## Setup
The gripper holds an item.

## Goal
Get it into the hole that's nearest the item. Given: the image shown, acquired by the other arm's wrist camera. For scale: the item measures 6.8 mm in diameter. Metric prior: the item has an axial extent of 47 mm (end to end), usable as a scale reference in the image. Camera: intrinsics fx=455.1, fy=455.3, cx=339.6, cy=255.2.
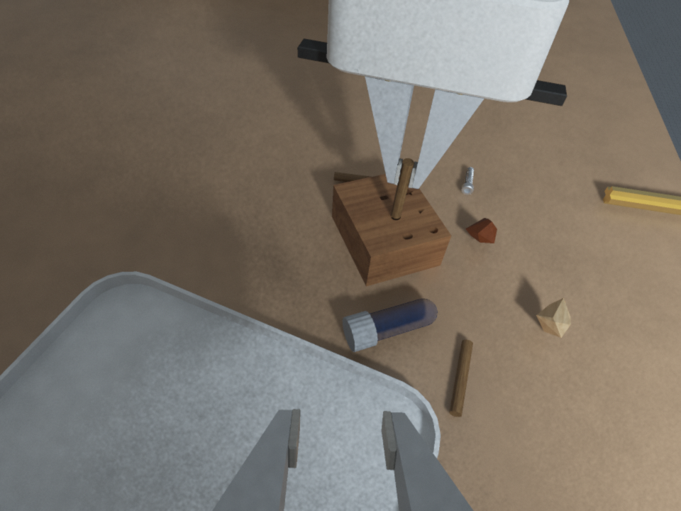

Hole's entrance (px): (395, 216)
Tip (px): (395, 214)
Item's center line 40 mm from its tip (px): (406, 170)
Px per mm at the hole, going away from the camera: 1.1
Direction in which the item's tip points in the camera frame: [-0.06, 0.59, 0.81]
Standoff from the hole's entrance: 1.5 mm
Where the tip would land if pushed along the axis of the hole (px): (395, 216)
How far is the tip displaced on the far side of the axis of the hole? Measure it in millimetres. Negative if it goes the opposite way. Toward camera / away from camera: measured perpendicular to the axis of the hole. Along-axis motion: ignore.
+0.1
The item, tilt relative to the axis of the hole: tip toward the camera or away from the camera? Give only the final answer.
Away
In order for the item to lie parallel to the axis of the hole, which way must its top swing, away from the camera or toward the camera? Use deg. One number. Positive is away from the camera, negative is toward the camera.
+3
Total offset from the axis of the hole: 0.1 mm
